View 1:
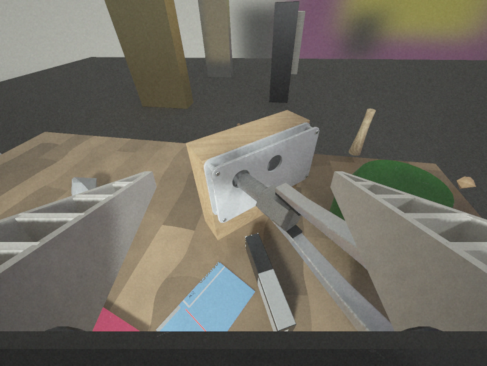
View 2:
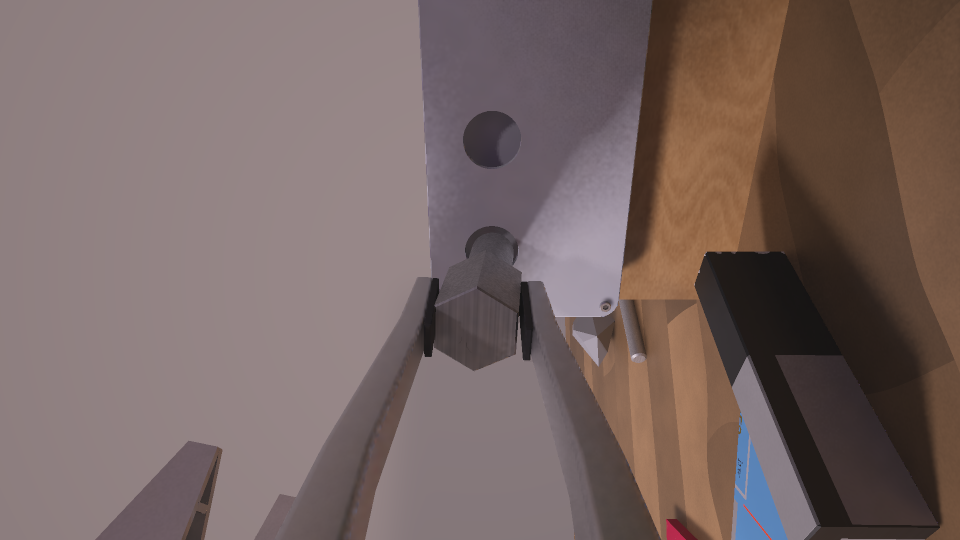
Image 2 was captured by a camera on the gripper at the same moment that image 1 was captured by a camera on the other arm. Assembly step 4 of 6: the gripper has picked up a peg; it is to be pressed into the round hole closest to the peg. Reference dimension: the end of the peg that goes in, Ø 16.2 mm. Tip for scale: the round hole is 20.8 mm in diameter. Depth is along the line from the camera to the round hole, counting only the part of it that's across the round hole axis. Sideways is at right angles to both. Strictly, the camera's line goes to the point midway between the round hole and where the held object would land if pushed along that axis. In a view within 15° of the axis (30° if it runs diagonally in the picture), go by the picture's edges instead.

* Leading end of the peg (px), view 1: (242, 180)
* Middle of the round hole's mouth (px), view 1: (241, 179)
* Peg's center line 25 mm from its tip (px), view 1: (259, 192)
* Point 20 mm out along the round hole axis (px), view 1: (253, 190)
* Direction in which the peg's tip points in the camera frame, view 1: [-0.60, -0.46, 0.65]
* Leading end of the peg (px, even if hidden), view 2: (492, 251)
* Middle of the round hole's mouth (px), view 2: (491, 251)
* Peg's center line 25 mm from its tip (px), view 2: (487, 276)
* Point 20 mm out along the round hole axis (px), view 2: (491, 273)
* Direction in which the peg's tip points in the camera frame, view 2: [0.10, -0.38, 0.92]
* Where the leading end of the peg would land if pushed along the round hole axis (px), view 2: (492, 249)
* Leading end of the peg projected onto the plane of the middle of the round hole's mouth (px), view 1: (241, 179)
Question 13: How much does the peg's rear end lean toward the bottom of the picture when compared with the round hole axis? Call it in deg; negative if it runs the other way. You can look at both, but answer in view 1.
-5
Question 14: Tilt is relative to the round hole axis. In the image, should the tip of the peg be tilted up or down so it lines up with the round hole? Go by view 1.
up
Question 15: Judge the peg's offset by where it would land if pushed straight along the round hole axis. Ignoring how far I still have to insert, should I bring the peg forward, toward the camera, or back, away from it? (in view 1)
I should bring it forward.
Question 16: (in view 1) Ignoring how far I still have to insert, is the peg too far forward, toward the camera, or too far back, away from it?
It's too far back.
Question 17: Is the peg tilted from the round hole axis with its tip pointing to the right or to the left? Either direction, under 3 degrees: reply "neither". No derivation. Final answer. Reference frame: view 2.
Right
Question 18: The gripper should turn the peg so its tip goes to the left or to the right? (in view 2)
So the tip goes to the left.
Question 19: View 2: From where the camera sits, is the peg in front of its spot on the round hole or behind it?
in front
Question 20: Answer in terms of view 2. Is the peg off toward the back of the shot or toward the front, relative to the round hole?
Toward the front
